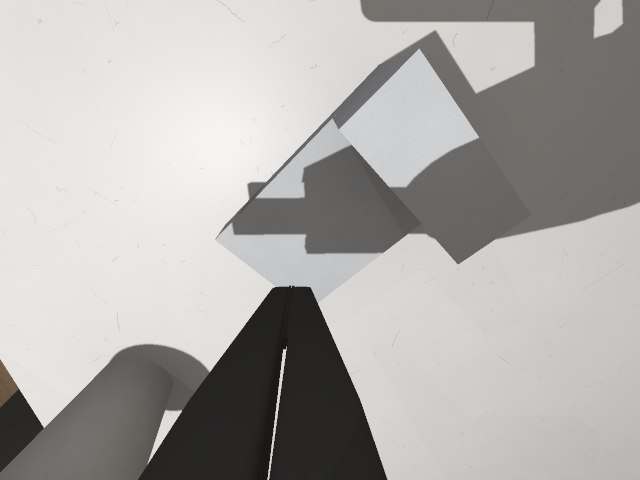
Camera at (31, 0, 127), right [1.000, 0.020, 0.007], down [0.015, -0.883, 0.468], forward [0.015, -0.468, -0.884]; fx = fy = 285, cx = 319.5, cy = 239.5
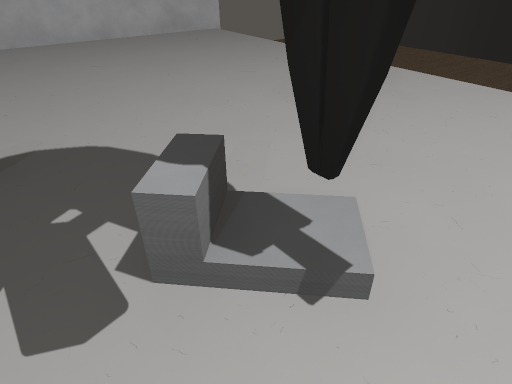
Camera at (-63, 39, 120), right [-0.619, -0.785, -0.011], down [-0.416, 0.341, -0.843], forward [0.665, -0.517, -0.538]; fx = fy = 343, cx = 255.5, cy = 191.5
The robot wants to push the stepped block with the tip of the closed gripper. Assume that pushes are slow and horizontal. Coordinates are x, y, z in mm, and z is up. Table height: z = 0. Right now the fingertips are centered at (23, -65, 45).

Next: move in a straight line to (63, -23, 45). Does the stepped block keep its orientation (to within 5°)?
Yes.

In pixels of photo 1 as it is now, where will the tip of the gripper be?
(423, 177)

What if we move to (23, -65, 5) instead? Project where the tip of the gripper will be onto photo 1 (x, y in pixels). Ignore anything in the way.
(298, 239)

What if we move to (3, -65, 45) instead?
(237, 290)

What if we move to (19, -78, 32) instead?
(286, 296)

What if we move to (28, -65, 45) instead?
(307, 291)

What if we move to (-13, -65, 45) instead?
(192, 289)

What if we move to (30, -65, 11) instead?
(314, 246)
